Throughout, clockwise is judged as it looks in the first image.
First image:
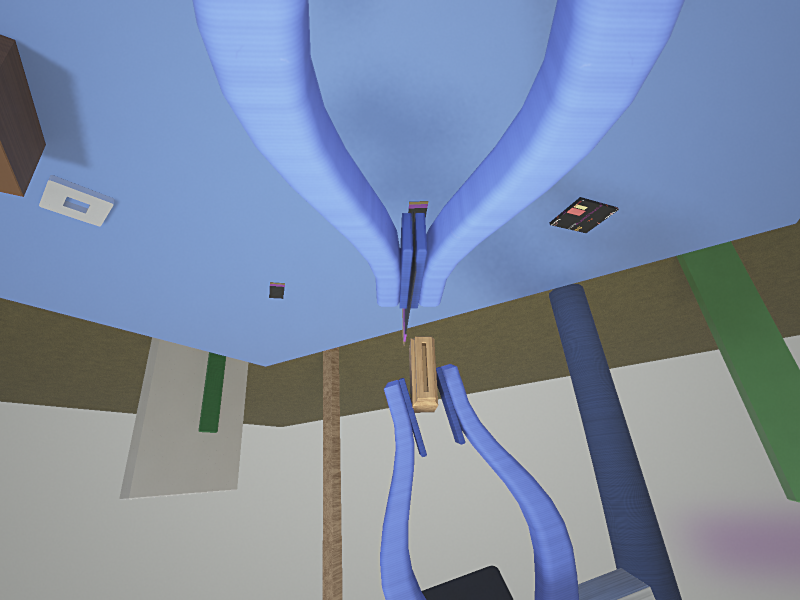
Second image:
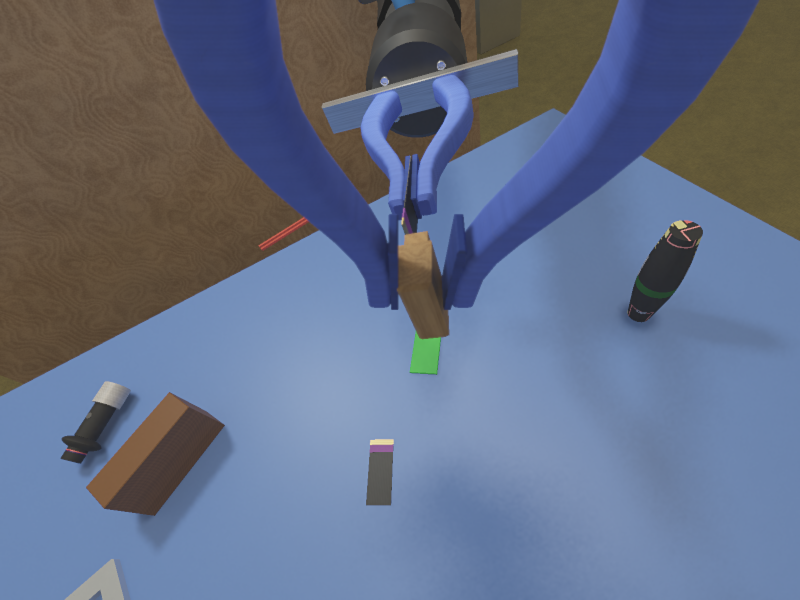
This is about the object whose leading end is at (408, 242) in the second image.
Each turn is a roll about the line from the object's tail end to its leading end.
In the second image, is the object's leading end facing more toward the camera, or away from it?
toward
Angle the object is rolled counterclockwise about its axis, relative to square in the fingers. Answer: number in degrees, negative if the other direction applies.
0
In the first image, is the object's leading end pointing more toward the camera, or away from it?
away
